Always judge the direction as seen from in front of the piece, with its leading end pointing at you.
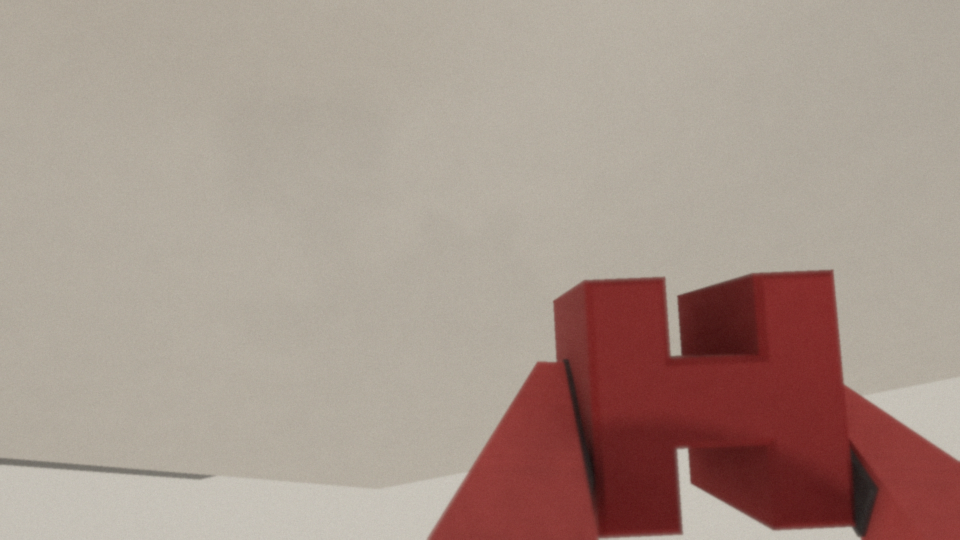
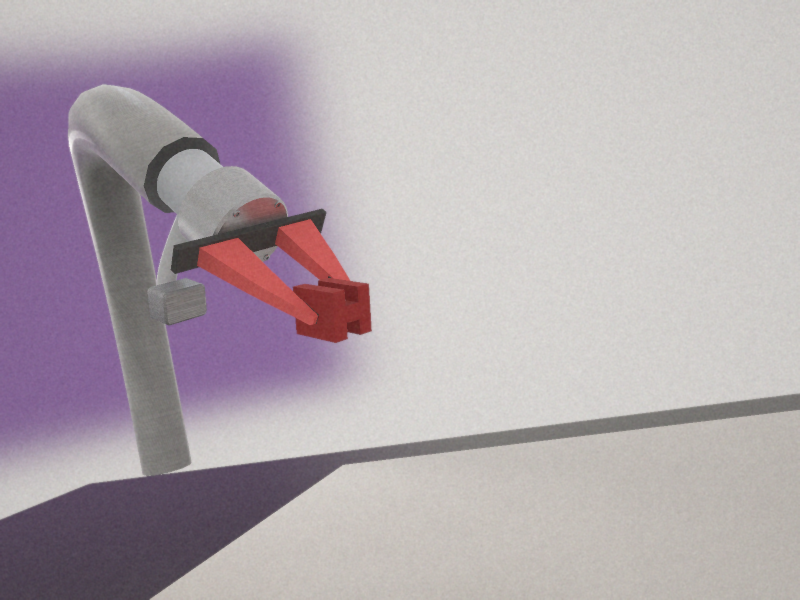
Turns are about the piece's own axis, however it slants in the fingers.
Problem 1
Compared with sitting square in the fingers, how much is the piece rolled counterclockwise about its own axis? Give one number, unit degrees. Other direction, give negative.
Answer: -4.4
